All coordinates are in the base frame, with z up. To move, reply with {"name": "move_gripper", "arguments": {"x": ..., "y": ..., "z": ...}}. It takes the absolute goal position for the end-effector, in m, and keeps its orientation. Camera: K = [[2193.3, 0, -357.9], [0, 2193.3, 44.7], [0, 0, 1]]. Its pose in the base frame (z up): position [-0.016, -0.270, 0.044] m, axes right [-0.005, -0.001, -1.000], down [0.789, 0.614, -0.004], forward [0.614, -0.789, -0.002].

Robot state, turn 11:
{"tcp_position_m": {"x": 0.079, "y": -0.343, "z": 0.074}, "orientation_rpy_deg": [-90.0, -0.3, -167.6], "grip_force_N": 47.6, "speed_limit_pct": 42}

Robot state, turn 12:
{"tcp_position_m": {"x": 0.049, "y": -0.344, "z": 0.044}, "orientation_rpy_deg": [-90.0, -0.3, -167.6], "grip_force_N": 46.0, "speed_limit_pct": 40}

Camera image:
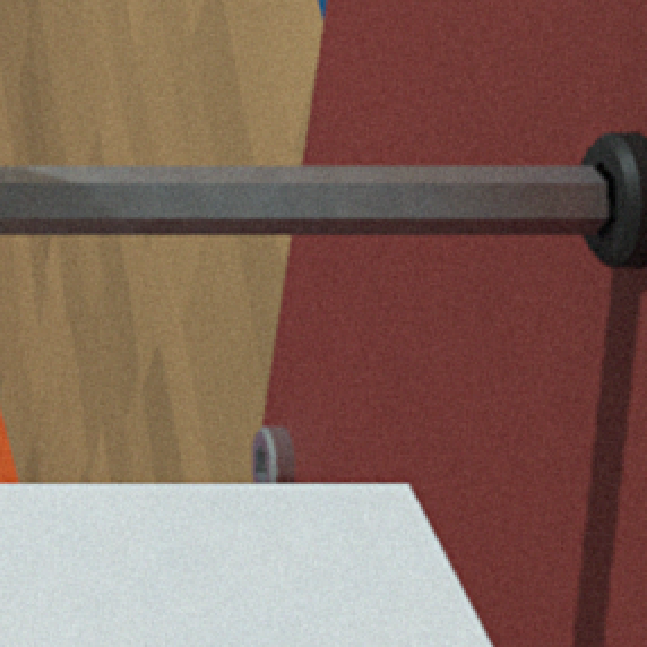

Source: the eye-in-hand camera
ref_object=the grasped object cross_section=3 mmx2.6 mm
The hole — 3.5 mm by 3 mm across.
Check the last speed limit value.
40%
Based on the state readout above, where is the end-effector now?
{"x": 0.049, "y": -0.344, "z": 0.044}
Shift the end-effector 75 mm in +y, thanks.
{"name": "move_gripper", "arguments": {"x": 0.049, "y": -0.269, "z": 0.044}}
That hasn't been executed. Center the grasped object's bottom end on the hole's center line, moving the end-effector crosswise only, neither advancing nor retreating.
{"name": "move_gripper", "arguments": {"x": 0.049, "y": -0.344, "z": 0.044}}
